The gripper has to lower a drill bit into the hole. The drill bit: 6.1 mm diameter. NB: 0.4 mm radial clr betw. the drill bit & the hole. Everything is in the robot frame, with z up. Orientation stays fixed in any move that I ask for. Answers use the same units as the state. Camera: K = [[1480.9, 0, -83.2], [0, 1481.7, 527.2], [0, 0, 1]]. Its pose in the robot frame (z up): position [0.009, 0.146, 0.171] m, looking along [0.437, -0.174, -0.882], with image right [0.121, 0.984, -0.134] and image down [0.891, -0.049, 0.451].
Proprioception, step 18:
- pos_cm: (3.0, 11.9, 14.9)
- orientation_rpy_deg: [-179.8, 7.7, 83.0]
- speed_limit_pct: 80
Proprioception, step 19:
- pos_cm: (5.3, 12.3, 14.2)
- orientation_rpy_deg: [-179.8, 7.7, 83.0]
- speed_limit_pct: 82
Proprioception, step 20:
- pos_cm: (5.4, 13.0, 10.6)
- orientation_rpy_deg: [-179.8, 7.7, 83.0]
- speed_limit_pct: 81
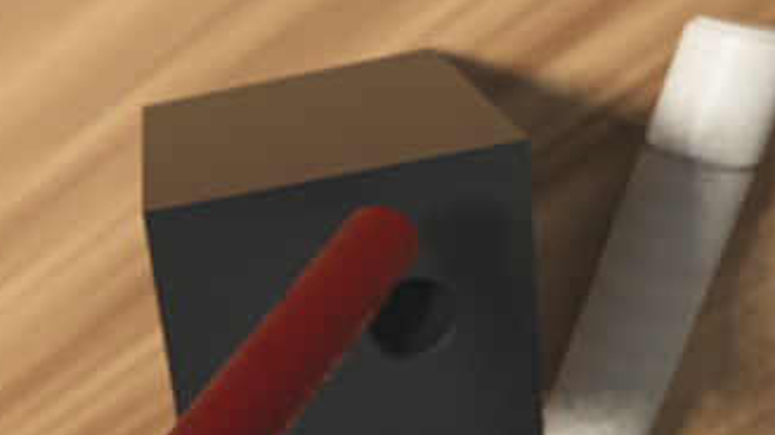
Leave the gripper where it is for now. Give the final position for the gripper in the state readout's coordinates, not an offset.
(5.4, 13.0, 10.6)
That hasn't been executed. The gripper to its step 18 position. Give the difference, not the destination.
(-2.4, -1.1, 4.3)
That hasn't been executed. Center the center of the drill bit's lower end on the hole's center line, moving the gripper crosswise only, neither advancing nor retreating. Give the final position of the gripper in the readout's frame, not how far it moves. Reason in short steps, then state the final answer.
Now at (5.4, 13.0, 10.6)
Move by (1.0, 0.4, 0.0)
x: 5.4 + 1.0 = 6.4
y: 13.0 + 0.4 = 13.4
z: 10.6 + 0.0 = 10.6
Answer: (6.4, 13.4, 10.6)
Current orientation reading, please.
[-179.8, 7.7, 83.0]
